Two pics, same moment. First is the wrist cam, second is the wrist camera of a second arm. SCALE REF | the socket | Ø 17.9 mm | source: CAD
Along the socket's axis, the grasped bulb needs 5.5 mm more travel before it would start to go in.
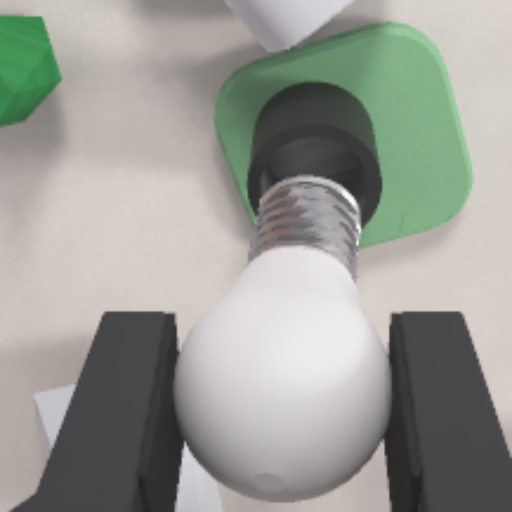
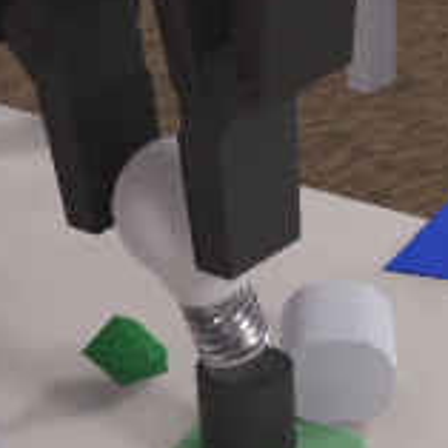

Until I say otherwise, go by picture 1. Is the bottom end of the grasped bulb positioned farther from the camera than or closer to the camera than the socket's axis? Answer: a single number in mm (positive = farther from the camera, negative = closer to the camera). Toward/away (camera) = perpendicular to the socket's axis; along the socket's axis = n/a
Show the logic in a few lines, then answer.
Picture 1: leading end at (310,213), socket at (314,187)
Picture 2: leading end at (234,346), socket at (244,365)
Let g be the gap along the axis, d the offset away from picture 1's camera, and s the offset to the right in picture 1
s ≈ -0.8 mm
In picture 1 it looks 4.2 mm out along the axis: 0.42 g + 0.91 d + 0.01 s = 4.2
In picture 2 it looks 4.4 mm out along the axis: 0.89 g - 0.33 d - 0.3 s = 4.4
Solving: g = 5.5 mm, d = 2.1 mm
=> +2.1

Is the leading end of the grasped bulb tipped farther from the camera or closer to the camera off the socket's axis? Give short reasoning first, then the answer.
If it were straight, the grasped bulb would be seen about 26° from end-on
It's seen about 42° from end-on
Its rear end leans 42 - 26 = 16° farther from the camera, so its leading end points closer to the camera
=> closer

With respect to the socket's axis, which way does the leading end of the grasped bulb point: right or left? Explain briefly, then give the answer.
Leading end at (310,213)
50 mm back along its center line: (269,481)
If it were straight, that would be at (311,407)
The difference has a component of 44.5 px left
At about 8.4 px/mm, that's 44.5 / 8.4 = 5.3 mm
Its rear end leans asin(5.3 / 50) = 6° that way, so its leading end points right
=> right
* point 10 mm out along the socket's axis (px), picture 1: (314,214)
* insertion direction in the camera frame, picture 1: [0.01, -0.46, 0.89]
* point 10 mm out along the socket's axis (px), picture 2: (242,325)
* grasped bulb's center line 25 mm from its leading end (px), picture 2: (199,251)
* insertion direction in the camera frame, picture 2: [0.03, 0.84, 0.54]
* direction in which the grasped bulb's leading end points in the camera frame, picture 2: [0.28, 0.73, 0.62]
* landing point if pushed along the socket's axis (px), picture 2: (236,368)
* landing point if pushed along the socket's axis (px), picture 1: (309,198)

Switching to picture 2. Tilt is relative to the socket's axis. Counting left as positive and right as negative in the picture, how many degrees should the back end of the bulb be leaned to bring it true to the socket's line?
-15°
